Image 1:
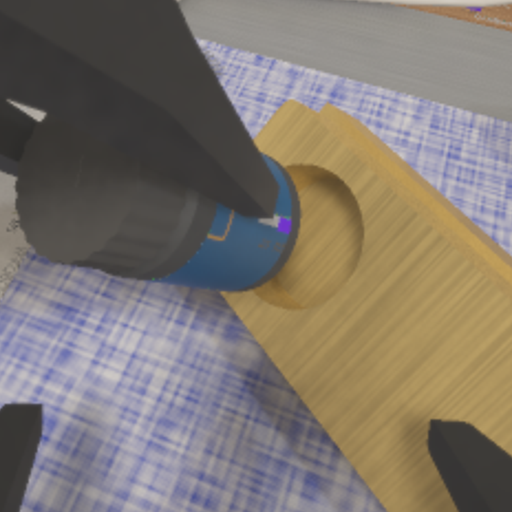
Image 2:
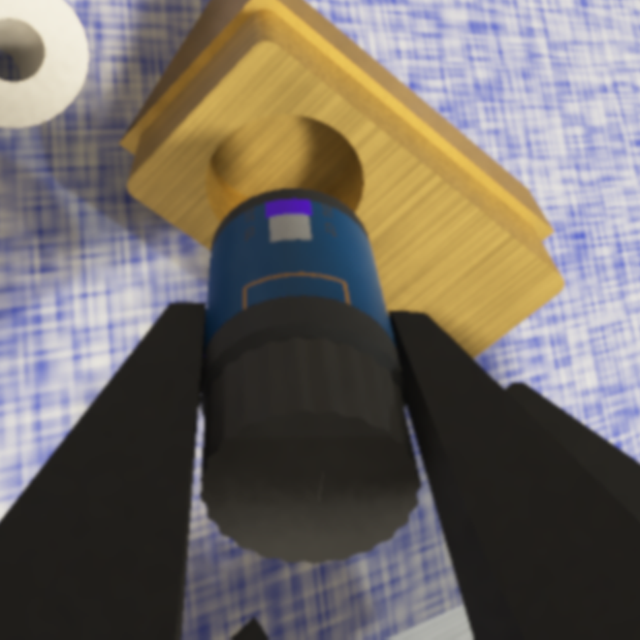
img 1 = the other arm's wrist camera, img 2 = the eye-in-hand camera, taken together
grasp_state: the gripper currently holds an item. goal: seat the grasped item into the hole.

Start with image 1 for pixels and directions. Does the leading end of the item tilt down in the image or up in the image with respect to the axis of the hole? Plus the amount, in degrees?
0°
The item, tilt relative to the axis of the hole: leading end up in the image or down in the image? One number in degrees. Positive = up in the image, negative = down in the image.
0
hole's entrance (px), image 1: [294, 235]
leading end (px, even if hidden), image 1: [242, 221]
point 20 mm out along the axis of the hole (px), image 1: [248, 223]
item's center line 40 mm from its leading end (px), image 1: [112, 186]
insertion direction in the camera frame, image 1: [0.62, 0.20, 0.76]
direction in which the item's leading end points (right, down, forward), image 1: [0.62, 0.20, 0.76]
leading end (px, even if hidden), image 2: [289, 249]
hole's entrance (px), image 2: [284, 184]
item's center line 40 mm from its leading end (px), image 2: [304, 429]
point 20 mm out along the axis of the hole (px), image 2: [289, 242]
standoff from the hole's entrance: 22 mm
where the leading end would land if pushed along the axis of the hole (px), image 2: [284, 184]
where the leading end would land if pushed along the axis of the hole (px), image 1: [294, 235]
